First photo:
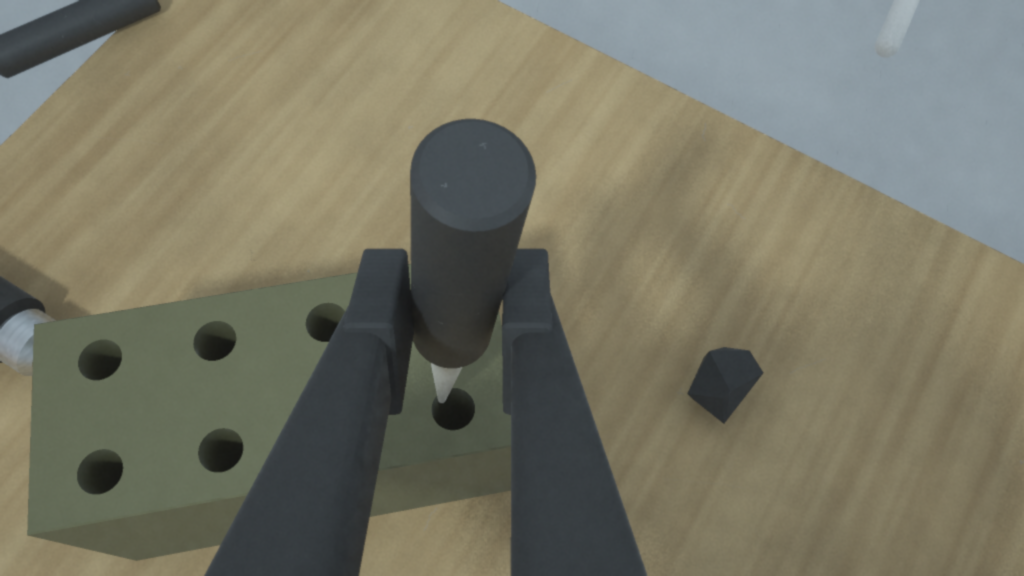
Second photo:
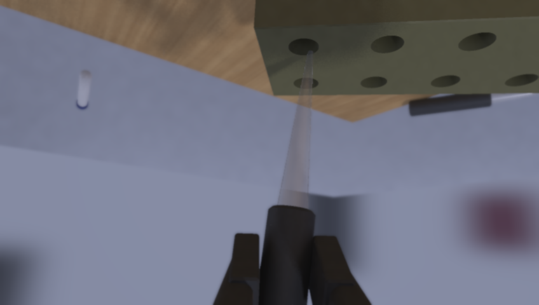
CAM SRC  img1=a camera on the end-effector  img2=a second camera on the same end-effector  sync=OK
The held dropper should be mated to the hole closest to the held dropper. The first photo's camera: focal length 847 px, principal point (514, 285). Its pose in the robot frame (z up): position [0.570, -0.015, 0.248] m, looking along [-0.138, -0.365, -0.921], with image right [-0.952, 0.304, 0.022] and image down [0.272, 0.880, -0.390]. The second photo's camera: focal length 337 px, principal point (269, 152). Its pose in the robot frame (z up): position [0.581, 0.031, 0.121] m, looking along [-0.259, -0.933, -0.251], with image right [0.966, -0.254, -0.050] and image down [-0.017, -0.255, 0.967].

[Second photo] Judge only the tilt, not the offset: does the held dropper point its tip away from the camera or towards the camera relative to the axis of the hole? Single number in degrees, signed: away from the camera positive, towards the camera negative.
3

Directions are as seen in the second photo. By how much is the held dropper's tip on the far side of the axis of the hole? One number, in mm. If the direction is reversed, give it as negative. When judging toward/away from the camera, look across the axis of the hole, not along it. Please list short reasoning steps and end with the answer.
The second photo: tip at (310, 52), hole at (303, 47)
The first photo: tip at (441, 399), hole at (453, 408)
Let g be the gap along the axis, d the offset away from the second photo's camera, and s the offset to the right in the second photo
s ≈ 2.3 mm
In the second photo it looks 1.5 mm out along the axis: 0.85 g + 0.53 d - 0.01 s = 1.5
In the first photo it looks 2.6 mm out along the axis: 0.26 g + 0.97 d + 0.05 s = 2.6
Solving: g = 0.2 mm, d = 2.5 mm
=> 2.5

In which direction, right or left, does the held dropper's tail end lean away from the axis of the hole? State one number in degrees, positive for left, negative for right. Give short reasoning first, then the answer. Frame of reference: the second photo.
Tip at (310, 52)
50 mm back along its center line: (292, 202)
If it were straight, that would be at (307, 205)
The difference has a component of 14.3 px left
At about 3.49 px/mm, that's 14.3 / 3.49 = 4.1 mm
Its tail end leans asin(4.1 / 50) = 5° that way, so its tip points right
=> 5
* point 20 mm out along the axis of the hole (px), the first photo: (449, 383)
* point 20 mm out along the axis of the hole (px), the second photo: (302, 105)
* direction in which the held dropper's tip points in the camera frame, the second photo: [0.14, -0.95, 0.29]
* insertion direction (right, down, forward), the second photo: [0.05, -0.97, 0.25]
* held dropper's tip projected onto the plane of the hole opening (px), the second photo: (310, 51)
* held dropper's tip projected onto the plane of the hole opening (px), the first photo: (441, 399)
